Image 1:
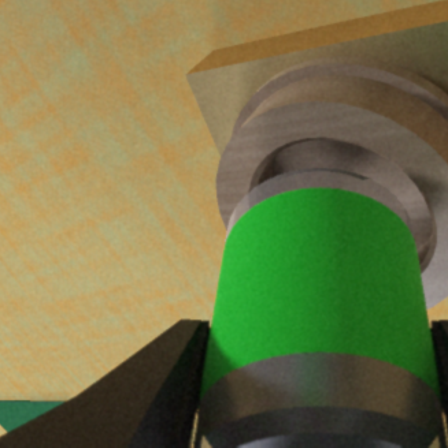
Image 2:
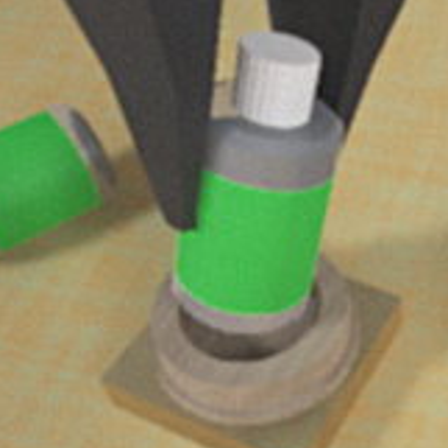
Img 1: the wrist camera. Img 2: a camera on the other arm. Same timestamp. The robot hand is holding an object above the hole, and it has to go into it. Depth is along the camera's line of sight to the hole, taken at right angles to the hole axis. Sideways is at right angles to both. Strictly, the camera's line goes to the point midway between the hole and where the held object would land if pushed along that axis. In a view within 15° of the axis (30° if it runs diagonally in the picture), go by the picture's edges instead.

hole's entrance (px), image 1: [339, 222]
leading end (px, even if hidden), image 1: [320, 235]
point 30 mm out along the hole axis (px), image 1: [269, 353]
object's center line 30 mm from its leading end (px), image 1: [320, 384]
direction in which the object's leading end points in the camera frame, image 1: [0.00, -0.46, 0.89]
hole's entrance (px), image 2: [250, 304]
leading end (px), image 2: [240, 296]
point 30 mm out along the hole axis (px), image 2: [228, 210]
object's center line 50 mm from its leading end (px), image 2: [273, 89]
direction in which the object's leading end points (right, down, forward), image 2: [-0.26, 0.77, 0.58]
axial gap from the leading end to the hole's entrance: 4.4 mm
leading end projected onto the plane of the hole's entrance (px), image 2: [243, 308]
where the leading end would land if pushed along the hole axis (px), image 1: [329, 219]
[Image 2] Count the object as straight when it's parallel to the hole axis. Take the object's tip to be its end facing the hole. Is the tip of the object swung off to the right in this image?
No.
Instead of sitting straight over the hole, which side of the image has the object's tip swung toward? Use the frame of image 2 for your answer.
Left
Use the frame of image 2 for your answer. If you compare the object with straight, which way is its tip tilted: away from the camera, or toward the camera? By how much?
Toward the camera, 9 degrees
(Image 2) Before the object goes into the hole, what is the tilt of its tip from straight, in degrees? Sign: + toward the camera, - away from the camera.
+9°
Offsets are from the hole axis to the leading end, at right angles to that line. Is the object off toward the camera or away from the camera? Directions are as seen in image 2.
toward the camera
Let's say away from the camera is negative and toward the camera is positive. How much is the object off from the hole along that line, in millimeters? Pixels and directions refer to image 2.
+0.7 mm
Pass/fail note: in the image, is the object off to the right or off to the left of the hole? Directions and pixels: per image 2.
Off to the left
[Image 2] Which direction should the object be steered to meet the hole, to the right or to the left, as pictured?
It should be steered to the right.
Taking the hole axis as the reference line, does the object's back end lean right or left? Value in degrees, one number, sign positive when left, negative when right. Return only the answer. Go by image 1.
-18
